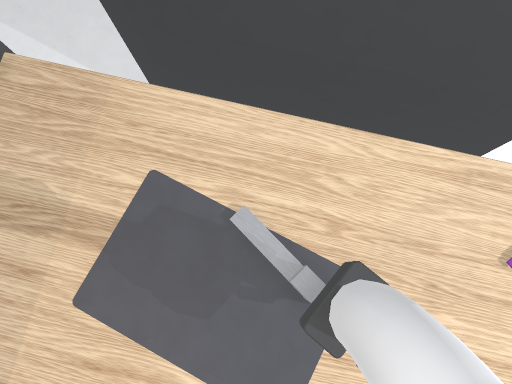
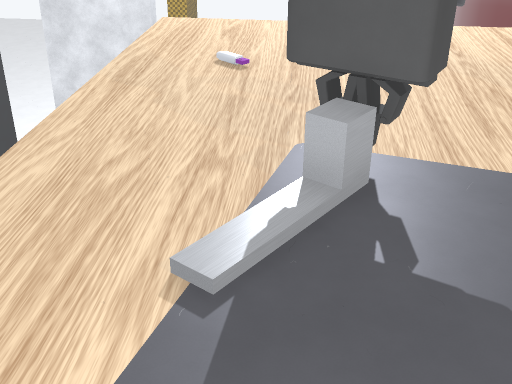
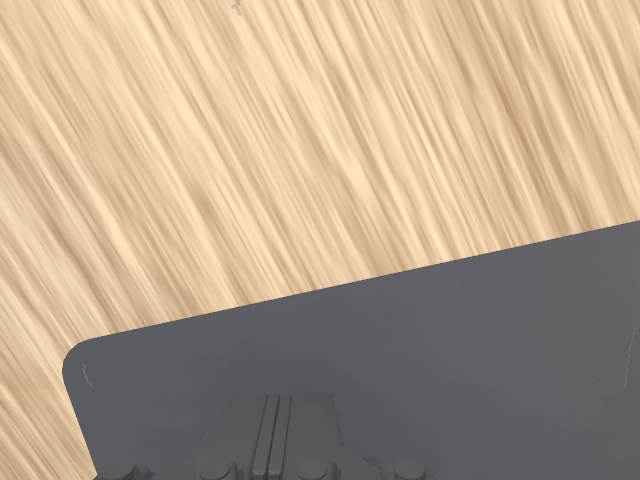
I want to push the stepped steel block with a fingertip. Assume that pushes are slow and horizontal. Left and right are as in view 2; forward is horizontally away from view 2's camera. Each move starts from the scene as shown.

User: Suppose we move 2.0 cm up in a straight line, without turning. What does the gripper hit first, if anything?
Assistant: Nothing

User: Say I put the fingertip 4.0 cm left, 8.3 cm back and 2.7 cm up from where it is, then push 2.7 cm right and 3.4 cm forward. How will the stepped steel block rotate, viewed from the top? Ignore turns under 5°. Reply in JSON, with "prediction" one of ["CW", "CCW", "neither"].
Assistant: {"prediction": "CCW"}

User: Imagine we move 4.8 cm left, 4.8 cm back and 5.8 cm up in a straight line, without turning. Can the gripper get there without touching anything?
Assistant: No.

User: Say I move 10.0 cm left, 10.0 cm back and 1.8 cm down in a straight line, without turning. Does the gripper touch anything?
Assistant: Yes.
